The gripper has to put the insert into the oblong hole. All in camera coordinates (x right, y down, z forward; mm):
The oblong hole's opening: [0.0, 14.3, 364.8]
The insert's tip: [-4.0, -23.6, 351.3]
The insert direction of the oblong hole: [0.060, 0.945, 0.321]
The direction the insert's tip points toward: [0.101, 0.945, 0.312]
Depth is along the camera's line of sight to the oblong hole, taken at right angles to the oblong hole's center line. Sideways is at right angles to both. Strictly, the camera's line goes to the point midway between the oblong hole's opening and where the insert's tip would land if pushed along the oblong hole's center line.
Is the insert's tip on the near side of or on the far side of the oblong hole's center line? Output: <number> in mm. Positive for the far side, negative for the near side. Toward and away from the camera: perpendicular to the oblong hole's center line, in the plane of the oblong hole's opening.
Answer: -0.6
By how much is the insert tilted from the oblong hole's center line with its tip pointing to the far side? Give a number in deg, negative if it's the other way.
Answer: -1
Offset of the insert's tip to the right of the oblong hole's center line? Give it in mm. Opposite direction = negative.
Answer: -1.6
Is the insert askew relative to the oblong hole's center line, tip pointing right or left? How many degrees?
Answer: right, 2°
